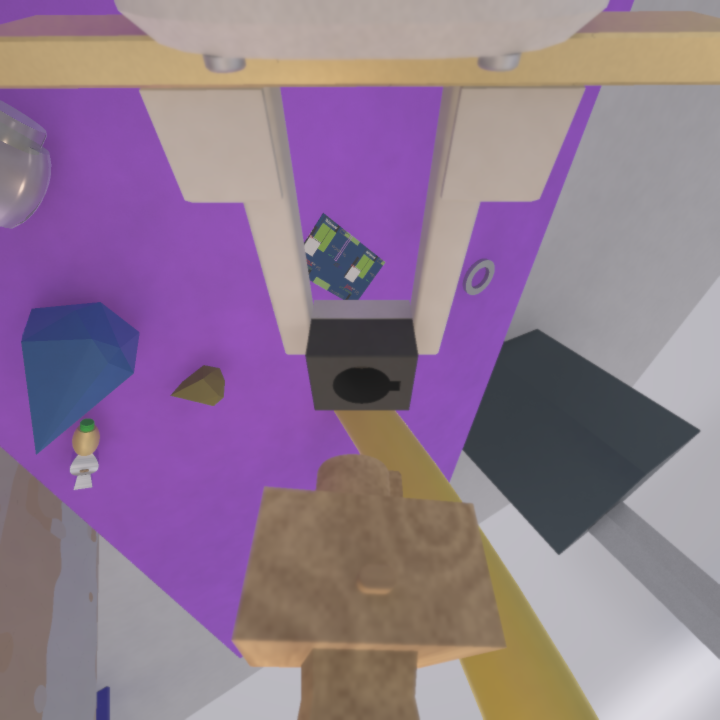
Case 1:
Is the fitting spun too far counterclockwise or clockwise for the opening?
Clockwise
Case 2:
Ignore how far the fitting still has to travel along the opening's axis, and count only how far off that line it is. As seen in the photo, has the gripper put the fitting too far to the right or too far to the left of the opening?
It has put it too far to the left.
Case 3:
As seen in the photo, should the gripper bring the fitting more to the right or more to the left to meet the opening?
It should bring it more to the right.
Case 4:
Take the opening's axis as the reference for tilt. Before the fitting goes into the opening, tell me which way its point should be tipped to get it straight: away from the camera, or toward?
Toward
